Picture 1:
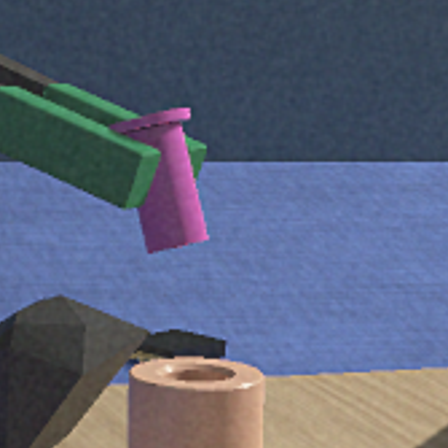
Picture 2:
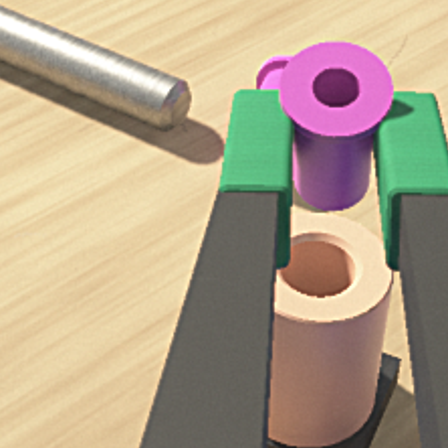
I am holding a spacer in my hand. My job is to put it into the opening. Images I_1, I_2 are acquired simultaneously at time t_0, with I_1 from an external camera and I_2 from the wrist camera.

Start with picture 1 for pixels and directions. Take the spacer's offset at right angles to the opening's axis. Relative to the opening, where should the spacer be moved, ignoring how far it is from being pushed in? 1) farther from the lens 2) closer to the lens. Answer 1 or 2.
2

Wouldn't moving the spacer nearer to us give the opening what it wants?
Yes

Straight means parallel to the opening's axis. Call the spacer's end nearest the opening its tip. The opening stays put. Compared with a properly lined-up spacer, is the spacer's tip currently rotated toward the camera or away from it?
The tip is rotated 11.0° toward the camera.

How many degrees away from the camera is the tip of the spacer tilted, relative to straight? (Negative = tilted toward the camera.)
-11.0°

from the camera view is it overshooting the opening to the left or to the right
to the left

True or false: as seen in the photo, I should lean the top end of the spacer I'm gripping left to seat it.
False

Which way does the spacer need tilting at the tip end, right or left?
Left
